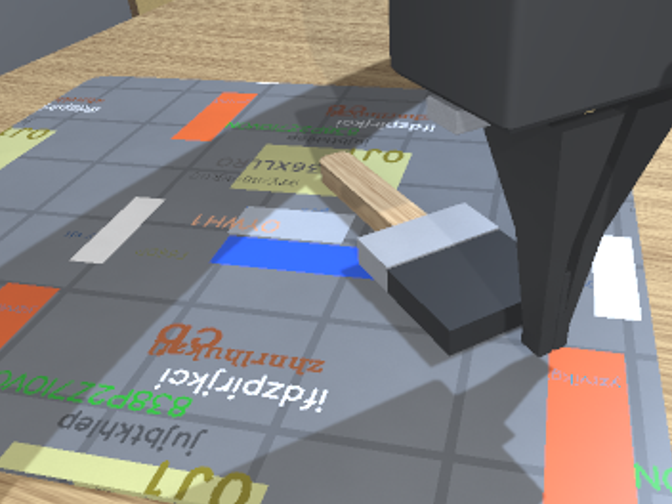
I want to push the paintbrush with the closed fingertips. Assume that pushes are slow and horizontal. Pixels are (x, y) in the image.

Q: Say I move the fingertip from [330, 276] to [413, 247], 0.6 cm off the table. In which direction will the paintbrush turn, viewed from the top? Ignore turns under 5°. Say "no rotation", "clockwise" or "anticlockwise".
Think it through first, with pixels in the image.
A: In the image, it goes mostly right.
The center of mass is at [424, 242].
The push's line passes through the center of mass.
Pushing right, through the center of mass, slides it with almost no turn.
Answer: no rotation
